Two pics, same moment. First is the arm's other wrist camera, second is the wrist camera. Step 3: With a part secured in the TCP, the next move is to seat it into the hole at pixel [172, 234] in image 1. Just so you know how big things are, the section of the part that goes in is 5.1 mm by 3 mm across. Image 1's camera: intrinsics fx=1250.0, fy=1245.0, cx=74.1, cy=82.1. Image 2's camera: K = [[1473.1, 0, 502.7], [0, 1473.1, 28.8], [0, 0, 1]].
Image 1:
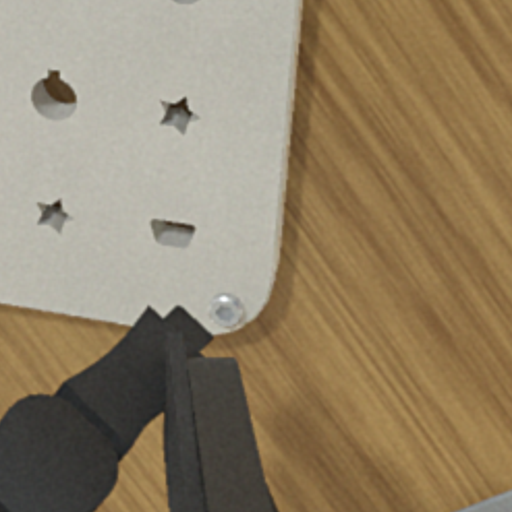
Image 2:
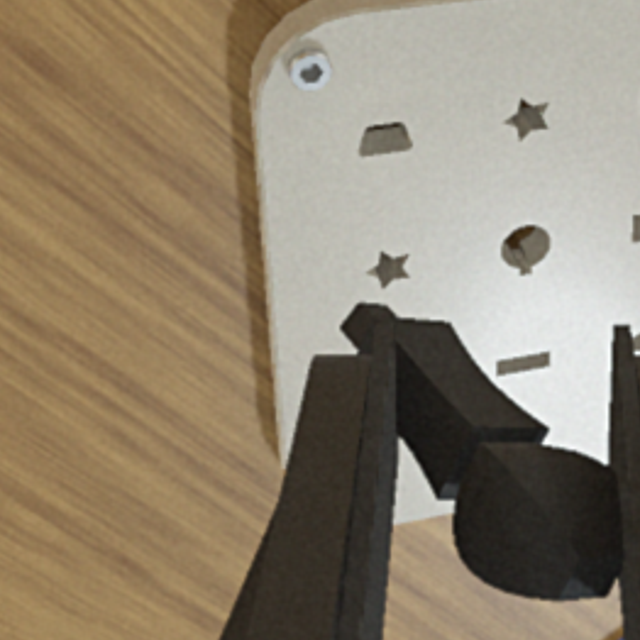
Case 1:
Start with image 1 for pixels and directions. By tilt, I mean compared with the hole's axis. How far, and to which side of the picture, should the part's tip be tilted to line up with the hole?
18° to the left

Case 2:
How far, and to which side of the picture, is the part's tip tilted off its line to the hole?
18° to the right

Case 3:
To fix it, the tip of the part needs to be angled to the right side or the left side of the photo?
It needs to be angled to the left side.

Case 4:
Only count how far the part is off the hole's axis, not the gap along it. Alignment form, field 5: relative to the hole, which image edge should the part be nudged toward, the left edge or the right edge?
Left edge

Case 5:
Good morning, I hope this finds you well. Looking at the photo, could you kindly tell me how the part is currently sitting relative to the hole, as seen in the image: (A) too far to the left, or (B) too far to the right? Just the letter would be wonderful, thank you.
B

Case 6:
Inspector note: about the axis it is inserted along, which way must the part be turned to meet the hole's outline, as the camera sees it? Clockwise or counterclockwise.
counterclockwise

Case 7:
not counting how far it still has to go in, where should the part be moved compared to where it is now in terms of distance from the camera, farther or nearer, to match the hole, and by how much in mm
farther, 5 mm

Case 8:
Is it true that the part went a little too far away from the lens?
No

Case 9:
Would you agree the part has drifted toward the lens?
Yes
